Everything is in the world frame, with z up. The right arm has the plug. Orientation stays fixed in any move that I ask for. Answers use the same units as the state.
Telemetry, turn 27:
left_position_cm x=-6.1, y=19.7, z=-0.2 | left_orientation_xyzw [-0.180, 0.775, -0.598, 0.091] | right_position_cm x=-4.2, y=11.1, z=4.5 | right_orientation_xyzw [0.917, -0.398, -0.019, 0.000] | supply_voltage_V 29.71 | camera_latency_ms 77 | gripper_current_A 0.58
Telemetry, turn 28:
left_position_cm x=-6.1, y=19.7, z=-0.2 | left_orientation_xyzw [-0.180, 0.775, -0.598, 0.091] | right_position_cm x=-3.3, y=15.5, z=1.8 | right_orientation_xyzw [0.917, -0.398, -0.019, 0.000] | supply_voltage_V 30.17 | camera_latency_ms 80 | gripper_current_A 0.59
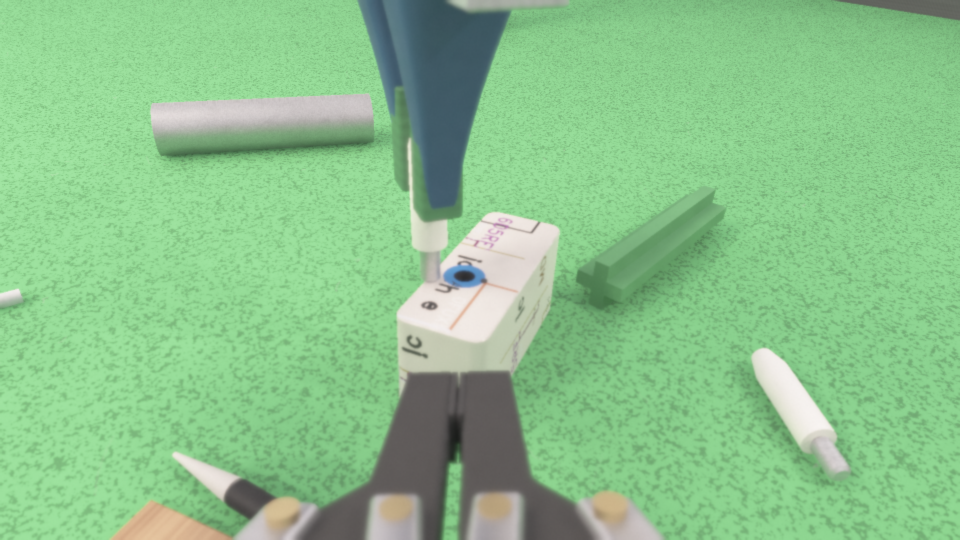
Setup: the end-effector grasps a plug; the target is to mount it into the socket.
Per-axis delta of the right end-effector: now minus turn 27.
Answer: x=0.9, y=4.4, z=-2.7

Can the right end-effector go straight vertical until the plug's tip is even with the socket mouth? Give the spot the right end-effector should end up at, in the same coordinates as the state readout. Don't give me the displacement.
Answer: x=-3.3, y=15.5, z=1.8
